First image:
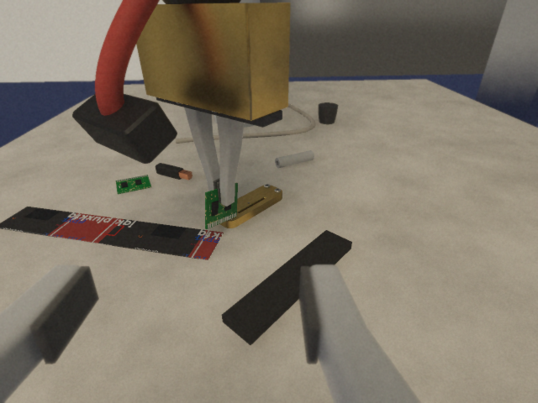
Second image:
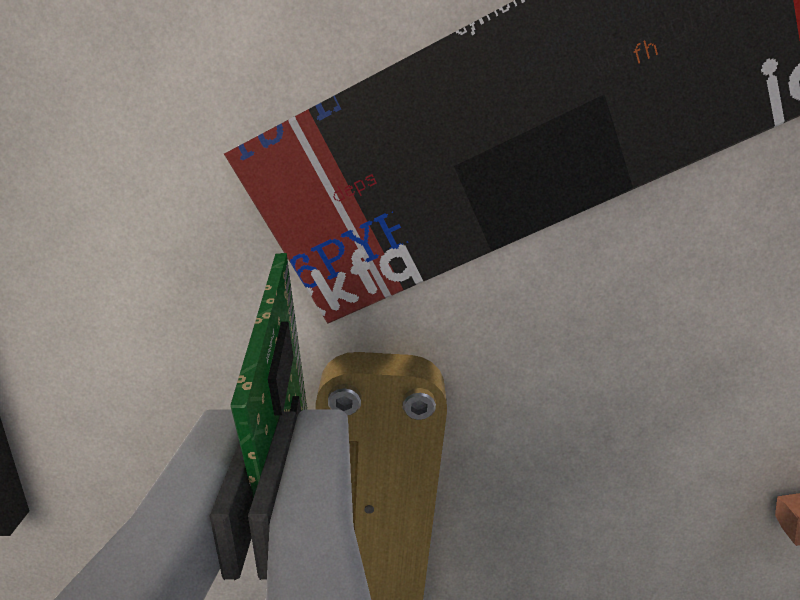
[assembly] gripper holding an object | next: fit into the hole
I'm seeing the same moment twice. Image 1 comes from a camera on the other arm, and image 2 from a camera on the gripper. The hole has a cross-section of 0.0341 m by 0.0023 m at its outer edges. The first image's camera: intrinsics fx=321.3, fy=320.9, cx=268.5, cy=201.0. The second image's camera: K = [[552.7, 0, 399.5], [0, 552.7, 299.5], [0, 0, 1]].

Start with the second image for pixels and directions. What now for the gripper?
Swing the object's rear end 4° left and 9° towards the camera, pivoting on its leading end. Turn it 4° clockwise, as seen from its rear end. Shift the object 15.2 mm right and 41.5 mm away from the camera. Then slide it straight in.
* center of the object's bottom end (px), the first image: [221, 222]
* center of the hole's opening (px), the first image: [251, 204]
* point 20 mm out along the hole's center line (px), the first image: [251, 185]
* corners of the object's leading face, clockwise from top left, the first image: [205, 228], [235, 216], [236, 216], [206, 229]
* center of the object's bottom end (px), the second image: [293, 342]
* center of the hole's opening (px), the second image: [347, 507]
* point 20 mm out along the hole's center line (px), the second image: [338, 595]
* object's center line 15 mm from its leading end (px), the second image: [280, 410]
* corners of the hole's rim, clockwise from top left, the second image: [344, 442], [356, 443], [351, 564], [340, 564]
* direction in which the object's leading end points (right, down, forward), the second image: [-0.03, -0.58, 0.82]
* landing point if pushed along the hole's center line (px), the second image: [301, 320]
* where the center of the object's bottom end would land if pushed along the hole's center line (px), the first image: [222, 230]
